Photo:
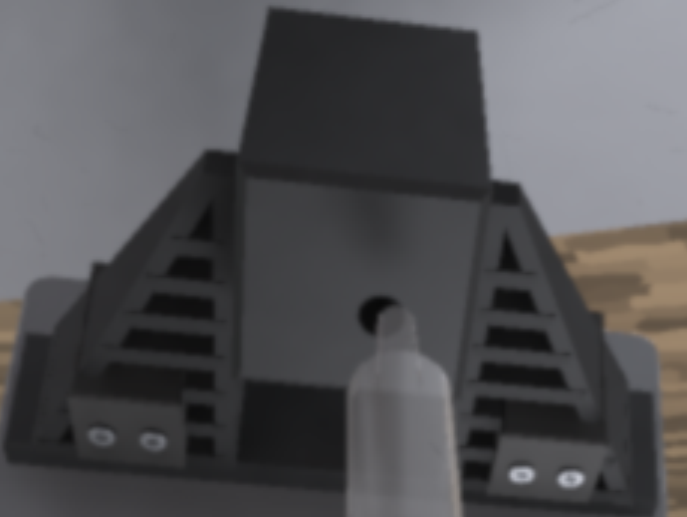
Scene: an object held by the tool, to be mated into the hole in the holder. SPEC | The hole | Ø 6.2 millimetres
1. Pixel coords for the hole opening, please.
(381, 316)

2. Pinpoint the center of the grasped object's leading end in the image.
(396, 322)

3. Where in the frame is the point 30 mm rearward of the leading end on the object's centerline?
(401, 455)

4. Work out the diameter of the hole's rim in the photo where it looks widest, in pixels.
47 px

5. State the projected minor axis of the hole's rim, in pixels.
42 px

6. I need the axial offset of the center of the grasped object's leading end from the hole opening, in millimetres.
7 mm

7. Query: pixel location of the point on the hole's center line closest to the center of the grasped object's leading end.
(380, 345)

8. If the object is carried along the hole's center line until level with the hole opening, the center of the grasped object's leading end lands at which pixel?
(396, 293)

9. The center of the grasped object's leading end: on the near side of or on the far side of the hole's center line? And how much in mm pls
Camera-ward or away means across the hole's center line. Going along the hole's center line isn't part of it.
Near side, 3 mm

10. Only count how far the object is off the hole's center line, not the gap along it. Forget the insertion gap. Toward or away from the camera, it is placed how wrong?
Too much toward the camera

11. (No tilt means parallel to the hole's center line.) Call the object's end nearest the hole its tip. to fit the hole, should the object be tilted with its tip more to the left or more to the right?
right

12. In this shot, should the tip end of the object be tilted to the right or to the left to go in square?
It should be tilted to the right.

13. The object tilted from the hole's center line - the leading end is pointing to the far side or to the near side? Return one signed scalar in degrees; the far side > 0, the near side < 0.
1

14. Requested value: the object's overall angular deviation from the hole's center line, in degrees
2°
